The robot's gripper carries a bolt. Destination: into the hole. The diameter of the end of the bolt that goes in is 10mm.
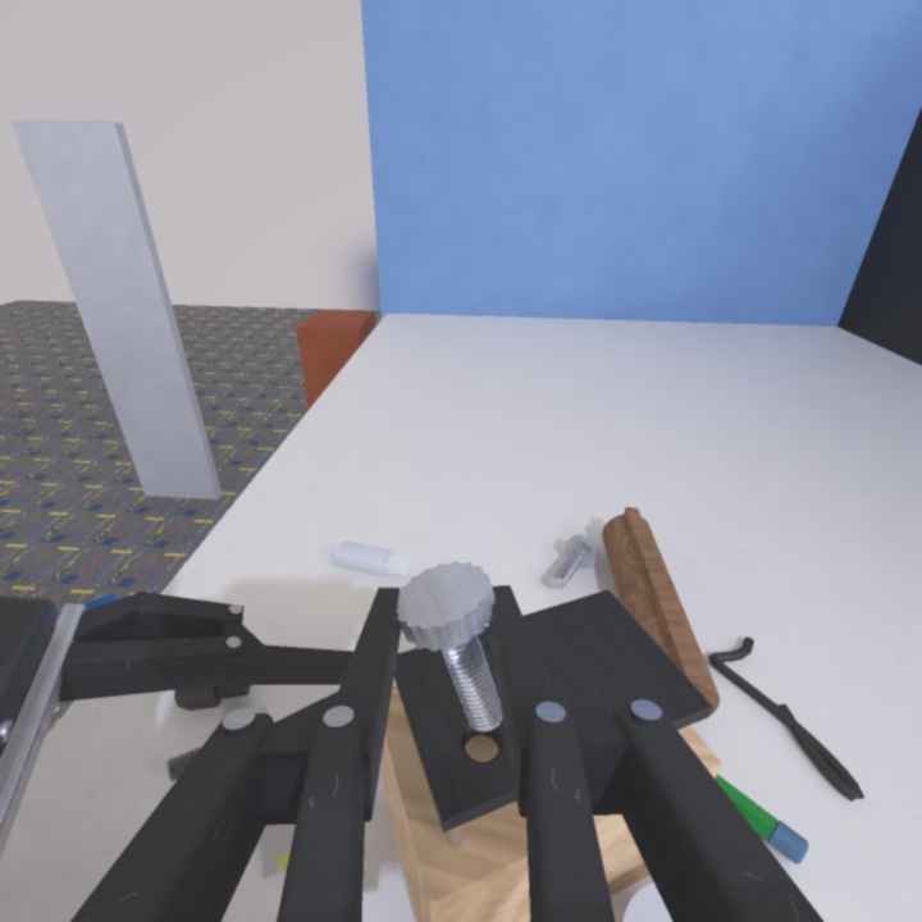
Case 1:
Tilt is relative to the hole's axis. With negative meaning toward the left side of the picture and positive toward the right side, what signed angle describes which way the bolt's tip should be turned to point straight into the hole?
-16.8°
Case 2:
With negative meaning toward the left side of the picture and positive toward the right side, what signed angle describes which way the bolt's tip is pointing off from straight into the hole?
+16.8°
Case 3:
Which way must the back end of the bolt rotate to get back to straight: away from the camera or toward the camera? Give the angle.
Toward the camera, 5.1°
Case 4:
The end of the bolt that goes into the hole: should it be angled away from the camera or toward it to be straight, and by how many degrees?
Away from the camera, 5.1°
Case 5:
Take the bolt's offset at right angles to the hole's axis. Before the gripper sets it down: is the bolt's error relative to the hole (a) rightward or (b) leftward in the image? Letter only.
a
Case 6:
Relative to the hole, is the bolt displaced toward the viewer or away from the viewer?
Toward the viewer
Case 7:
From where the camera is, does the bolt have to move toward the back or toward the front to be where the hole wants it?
back
